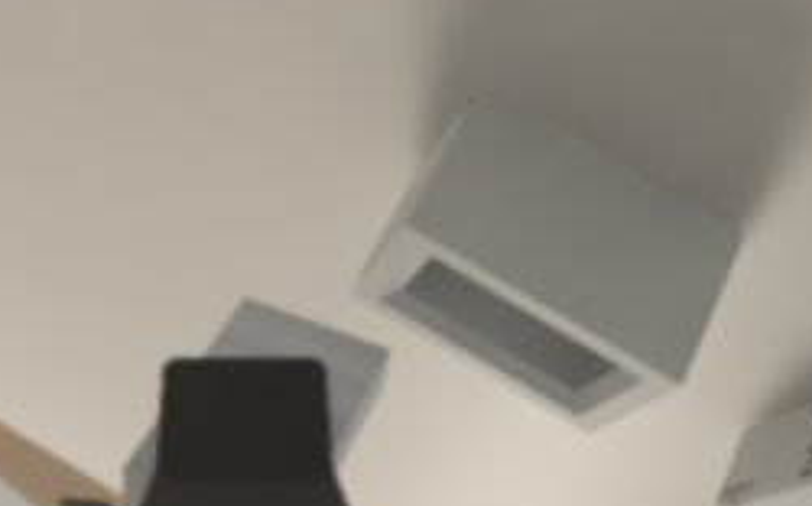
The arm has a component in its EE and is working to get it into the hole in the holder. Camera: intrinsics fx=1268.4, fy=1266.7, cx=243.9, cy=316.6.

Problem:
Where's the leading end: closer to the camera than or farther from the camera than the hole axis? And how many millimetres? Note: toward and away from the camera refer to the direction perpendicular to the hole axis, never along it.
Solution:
farther, 1 mm
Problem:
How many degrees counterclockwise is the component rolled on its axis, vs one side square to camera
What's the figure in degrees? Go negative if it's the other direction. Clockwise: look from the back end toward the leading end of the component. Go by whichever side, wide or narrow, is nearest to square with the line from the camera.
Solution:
16
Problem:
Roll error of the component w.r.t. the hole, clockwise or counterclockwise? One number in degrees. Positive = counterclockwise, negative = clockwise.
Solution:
18
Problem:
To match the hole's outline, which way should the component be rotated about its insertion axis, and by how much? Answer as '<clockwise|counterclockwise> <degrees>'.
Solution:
clockwise 18
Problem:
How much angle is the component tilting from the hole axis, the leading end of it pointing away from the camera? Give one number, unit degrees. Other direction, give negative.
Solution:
22
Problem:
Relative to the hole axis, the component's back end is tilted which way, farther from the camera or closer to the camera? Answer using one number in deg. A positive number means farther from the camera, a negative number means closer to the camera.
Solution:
-22
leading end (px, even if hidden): [315, 339]
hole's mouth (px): [503, 337]
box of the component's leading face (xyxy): [247, 298, 387, 380]
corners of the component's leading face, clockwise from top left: [251, 298], [387, 348], [380, 380], [247, 331]
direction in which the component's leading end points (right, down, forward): [0.42, -0.59, 0.69]
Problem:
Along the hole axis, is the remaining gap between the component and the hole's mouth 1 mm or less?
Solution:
no
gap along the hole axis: 8 mm
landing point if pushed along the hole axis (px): [354, 269]
